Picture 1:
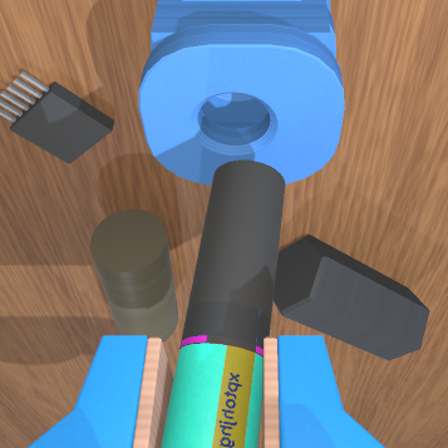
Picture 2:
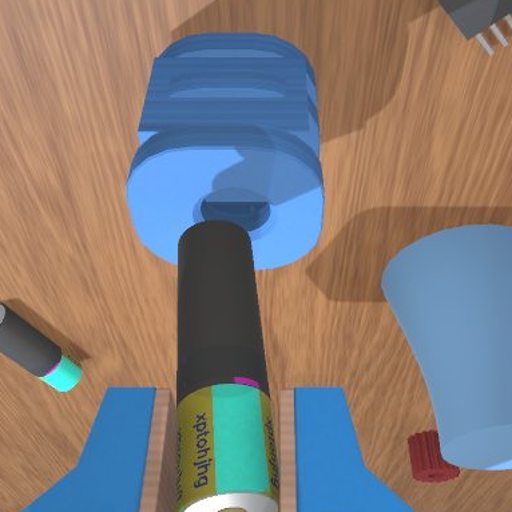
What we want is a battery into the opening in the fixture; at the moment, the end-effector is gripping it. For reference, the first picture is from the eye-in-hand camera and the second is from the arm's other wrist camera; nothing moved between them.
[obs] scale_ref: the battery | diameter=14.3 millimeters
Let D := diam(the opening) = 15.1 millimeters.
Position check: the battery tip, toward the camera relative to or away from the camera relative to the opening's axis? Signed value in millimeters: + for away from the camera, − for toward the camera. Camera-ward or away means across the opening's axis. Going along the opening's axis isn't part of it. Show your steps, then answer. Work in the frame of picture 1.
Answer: Picture 1: tip at (249, 179), opening at (233, 125)
Picture 2: tip at (214, 244), opening at (235, 216)
Let g be the gap along the axis, d the offset away from picture 1's camera, and s the offset to the right in picture 1
s ≈ 3.5 mm
In picture 1 it looks 10.5 mm out along the axis: 0.7 g + 0.71 d - 0.02 s = 10.5
In picture 2 it looks 5.7 mm out along the axis: 0.76 g - 0.65 d + 0.03 s = 5.7
Solving: g = 10.9 mm, d = 4.1 mm
=> 4.1

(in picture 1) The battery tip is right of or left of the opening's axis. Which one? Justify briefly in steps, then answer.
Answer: Tip at (249, 179), opening at (233, 125)
Gap along the axis ≈ 10.9 mm
Pushed straight in, it lands at (250, 140)
Its miss has a component of 16.9 px right
Scale that way ≈ 4.8 px/mm
Offset = 16.9 / 4.8 = 3.5 mm
=> Right

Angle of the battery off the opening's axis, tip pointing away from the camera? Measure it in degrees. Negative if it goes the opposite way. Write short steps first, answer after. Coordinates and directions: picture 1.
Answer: If it were straight, the battery would be seen about 50° from end-on
It's seen about 57° from end-on
Its rear end leans 57 - 50 = 7° away from the camera, so its tip points toward the camera
=> -7
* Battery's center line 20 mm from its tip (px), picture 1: (235, 273)
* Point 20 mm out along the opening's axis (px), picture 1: (230, 203)
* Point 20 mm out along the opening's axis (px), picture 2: (230, 296)
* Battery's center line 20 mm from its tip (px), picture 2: (219, 328)
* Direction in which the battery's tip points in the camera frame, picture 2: [-0.12, -0.67, 0.74]
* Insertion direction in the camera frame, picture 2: [0.00, -0.75, 0.66]
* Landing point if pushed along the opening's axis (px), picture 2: (218, 203)

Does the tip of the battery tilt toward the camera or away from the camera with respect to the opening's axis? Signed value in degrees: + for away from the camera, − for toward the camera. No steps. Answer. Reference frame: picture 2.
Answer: 7

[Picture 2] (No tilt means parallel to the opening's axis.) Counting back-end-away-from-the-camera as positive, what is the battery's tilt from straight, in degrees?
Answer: -7 degrees
